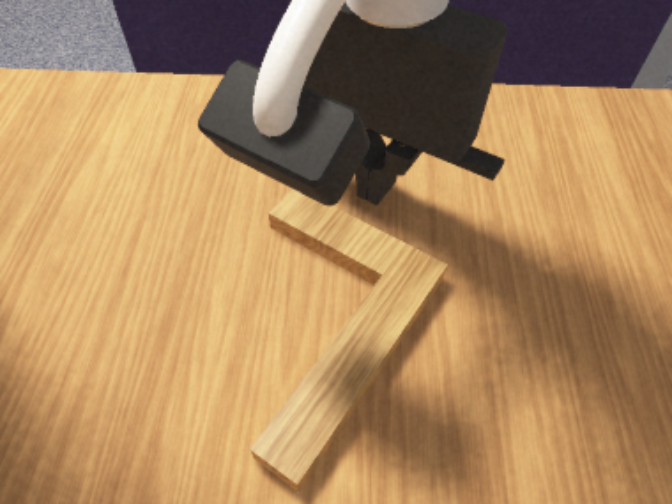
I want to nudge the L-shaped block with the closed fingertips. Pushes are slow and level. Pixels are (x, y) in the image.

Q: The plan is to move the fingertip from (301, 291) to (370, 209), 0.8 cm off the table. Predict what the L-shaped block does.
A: It slides, and turns clockwise by about 15° (seen from above).
